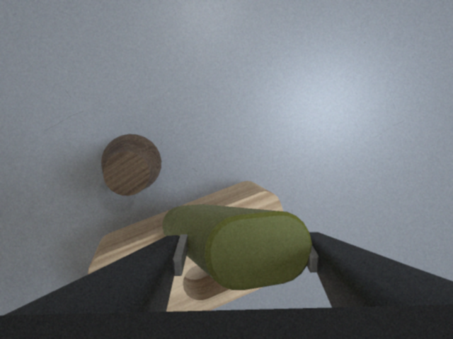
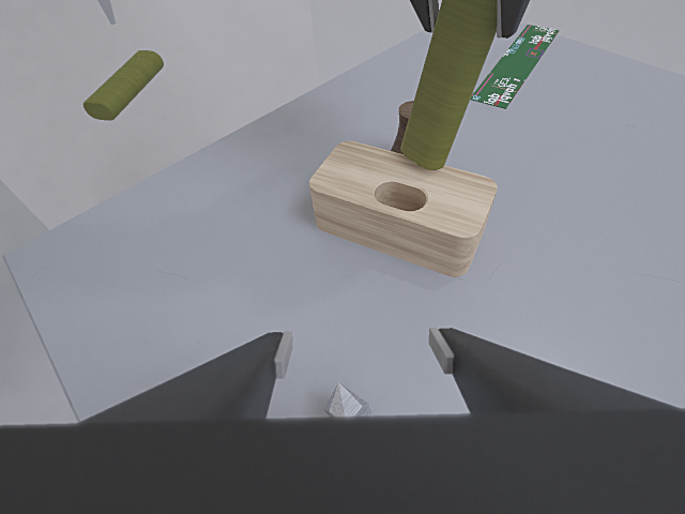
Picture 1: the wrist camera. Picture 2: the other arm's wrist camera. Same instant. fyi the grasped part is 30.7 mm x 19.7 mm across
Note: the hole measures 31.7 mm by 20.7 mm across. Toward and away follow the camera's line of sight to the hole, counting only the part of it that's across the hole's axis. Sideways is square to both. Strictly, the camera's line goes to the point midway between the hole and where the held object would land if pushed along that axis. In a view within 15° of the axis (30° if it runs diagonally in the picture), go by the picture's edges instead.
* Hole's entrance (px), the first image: (211, 279)
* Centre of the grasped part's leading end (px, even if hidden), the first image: (191, 223)
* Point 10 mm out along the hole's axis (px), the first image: (214, 287)
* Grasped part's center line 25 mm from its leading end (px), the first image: (202, 227)
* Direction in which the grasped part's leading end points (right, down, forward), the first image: [-0.29, 0.07, 0.95]
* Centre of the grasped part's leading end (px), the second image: (422, 157)
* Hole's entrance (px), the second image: (400, 194)
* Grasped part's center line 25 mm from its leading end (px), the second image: (433, 121)
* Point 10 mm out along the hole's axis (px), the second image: (401, 182)
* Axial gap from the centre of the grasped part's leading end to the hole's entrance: 2.5 mm
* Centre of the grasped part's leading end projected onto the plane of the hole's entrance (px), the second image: (421, 160)
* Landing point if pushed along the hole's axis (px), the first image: (191, 222)
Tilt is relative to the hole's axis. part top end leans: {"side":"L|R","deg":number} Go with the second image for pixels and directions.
{"side":"R","deg":11}
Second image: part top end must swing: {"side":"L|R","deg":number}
{"side":"L","deg":11}
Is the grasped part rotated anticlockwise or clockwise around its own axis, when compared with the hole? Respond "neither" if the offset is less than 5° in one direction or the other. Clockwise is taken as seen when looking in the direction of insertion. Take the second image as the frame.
Clockwise
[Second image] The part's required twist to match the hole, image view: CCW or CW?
CCW
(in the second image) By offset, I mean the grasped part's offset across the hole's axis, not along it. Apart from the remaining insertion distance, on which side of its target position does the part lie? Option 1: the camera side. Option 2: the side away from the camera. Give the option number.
2
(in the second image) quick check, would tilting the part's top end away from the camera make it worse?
yes
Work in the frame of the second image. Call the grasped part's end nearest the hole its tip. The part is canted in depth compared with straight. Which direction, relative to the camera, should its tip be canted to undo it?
Away from the camera
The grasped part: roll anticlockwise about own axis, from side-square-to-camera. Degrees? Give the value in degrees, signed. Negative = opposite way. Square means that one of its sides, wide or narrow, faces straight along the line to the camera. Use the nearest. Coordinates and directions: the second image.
-27
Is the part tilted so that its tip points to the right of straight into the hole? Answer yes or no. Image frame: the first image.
no
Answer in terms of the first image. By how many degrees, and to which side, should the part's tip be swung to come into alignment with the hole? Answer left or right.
9 degrees, right
